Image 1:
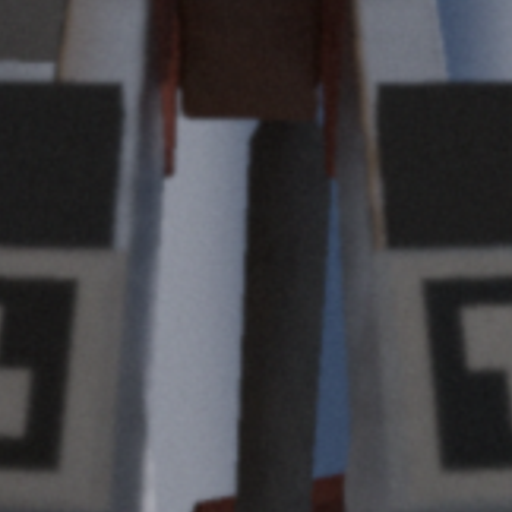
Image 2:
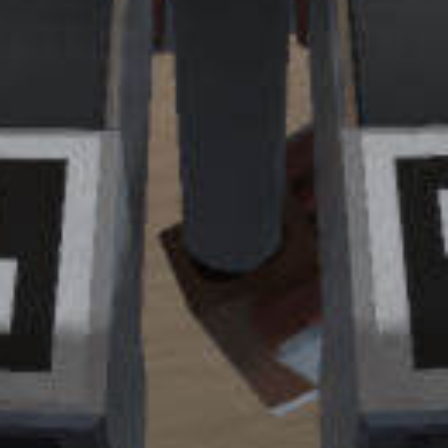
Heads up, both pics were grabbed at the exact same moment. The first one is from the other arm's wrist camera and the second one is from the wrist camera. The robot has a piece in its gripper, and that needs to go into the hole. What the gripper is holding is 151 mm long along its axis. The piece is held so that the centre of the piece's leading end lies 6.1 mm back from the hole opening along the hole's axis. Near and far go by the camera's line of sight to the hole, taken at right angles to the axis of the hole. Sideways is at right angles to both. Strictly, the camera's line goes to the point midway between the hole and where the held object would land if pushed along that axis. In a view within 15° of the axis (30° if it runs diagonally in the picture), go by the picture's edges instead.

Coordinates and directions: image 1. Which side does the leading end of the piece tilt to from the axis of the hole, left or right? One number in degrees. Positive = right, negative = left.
2
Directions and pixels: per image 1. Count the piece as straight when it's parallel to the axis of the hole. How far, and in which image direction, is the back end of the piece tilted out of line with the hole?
2° to the left
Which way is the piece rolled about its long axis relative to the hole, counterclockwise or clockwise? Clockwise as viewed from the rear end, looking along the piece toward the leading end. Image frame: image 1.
clockwise
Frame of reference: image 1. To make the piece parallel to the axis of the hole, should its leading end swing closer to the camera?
yes
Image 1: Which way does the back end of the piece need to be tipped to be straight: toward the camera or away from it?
The back end needs to be tipped away from the camera.
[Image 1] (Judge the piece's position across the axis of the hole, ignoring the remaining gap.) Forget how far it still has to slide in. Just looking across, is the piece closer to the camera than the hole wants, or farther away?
farther away
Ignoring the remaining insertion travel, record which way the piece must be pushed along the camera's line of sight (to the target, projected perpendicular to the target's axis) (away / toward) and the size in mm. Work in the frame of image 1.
Toward, 0.8 mm
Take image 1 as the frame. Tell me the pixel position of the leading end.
(292, 112)
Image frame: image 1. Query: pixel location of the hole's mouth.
(250, 66)
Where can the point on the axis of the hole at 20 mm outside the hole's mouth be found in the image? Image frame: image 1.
(250, 222)
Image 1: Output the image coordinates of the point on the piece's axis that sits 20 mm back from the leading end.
(283, 292)
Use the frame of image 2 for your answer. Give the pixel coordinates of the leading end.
(232, 255)
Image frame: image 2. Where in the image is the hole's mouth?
(238, 245)
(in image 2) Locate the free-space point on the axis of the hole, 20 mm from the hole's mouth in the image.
(190, 168)
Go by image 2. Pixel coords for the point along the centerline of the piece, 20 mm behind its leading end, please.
(231, 150)
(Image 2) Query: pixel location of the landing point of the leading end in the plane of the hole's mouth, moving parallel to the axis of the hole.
(245, 276)
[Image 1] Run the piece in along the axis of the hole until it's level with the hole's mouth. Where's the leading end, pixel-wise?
(293, 61)
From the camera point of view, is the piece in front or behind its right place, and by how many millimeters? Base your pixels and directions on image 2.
In front, 4.0 mm
